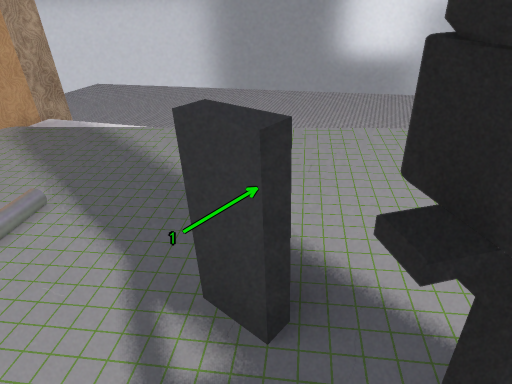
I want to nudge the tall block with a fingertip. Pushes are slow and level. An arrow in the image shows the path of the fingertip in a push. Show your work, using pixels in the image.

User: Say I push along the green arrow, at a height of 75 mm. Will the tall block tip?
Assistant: Center of mass: [237, 227]
Path: [184, 231] to [256, 188]
The push is 75 mm up, and the edge of the base is 10 mm past the center of mass.
Tipping takes table friction over about 0.1, and most tables have more.
Answer: Yes.
